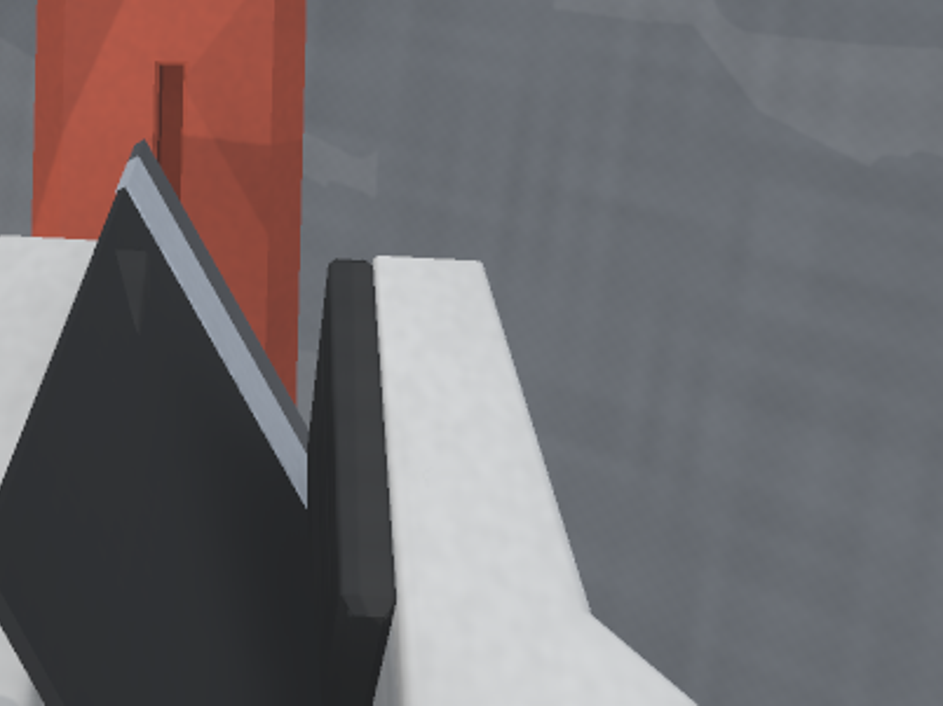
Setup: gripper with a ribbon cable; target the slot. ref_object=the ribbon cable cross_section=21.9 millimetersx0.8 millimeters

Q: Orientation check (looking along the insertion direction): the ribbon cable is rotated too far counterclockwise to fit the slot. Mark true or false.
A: True

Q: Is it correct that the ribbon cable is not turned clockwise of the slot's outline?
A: Yes

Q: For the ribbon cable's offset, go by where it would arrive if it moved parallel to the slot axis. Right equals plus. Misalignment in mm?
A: 4 mm

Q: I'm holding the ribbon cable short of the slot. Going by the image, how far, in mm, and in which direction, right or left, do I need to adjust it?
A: 4 mm, left

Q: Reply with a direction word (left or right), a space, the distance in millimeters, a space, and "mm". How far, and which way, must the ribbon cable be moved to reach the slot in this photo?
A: left 4 mm

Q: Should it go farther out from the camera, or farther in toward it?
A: Farther in toward the camera, 2 mm.

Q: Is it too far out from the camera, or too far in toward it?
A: Too far out from the camera, 2 mm.

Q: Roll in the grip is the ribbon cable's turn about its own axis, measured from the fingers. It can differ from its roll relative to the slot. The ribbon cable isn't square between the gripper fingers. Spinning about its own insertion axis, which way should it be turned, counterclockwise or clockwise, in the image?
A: clockwise
